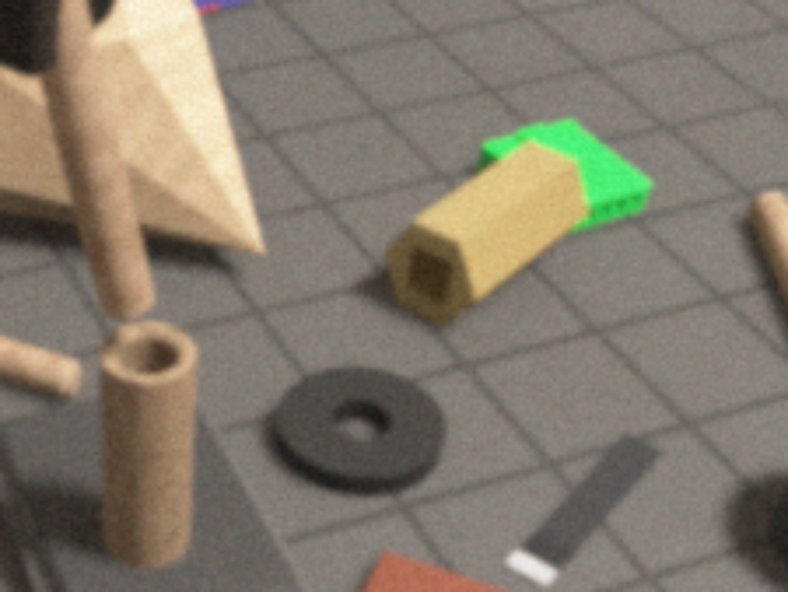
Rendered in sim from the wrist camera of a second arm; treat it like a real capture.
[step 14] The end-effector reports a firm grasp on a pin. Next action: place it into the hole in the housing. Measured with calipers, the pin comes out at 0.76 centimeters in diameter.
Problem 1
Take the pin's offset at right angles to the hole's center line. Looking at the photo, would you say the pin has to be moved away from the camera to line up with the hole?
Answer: No

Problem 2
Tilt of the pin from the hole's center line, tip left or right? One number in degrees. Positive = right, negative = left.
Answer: 12
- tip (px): (129, 310)
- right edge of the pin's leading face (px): (147, 307)
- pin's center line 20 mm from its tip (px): (97, 181)
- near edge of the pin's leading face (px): (129, 321)
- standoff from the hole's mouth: 6 mm
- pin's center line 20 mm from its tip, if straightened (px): (128, 180)
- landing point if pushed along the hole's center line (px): (129, 346)
